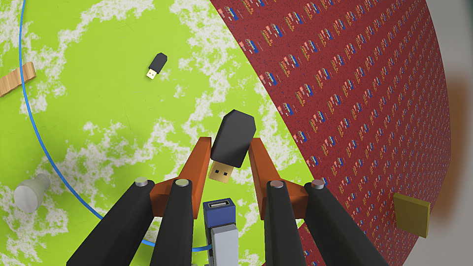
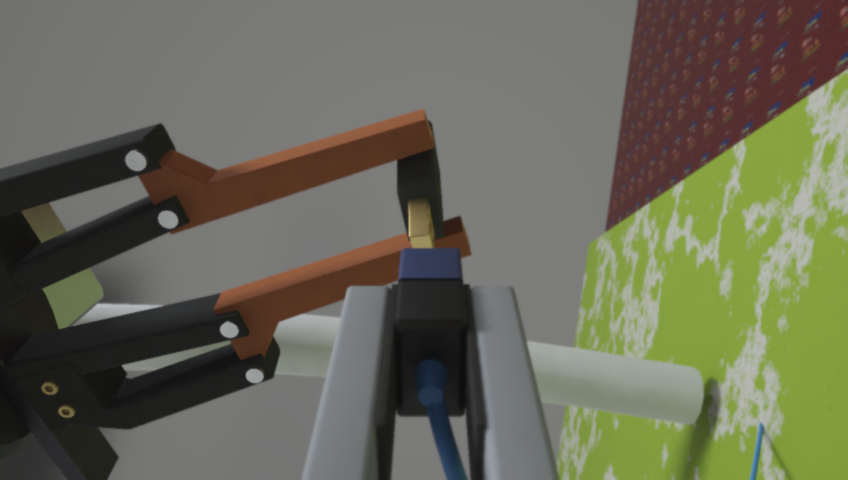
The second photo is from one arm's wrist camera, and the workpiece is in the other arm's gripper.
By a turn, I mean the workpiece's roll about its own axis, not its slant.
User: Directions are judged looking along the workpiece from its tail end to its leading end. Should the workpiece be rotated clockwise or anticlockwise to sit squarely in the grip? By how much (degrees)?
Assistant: clockwise, 11 deg

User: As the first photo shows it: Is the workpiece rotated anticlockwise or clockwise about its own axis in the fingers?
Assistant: anticlockwise

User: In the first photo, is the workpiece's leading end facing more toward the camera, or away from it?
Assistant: away
